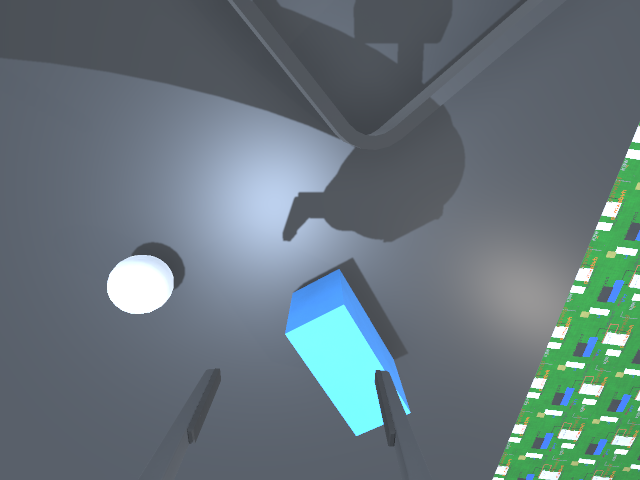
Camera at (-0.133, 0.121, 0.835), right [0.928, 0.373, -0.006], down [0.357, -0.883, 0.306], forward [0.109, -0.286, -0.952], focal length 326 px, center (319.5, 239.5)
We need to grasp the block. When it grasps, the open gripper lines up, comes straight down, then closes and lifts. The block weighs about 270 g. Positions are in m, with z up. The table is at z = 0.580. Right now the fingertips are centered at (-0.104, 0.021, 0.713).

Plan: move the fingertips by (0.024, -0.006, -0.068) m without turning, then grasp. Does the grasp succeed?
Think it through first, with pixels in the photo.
Open fingertips: (283, 320) and (388, 321)
Their height above the table: 0.065 m
Way in: clear.
Between the pads: nothing. They close 0.003 m short of it.
Answer: No

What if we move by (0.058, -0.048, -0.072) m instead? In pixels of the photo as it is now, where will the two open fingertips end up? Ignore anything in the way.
(307, 380) and (403, 381)

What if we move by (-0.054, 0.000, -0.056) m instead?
(161, 281) and (278, 282)

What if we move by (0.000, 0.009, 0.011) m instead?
(219, 376) and (387, 377)

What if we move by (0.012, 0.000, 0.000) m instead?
(246, 382) and (399, 383)
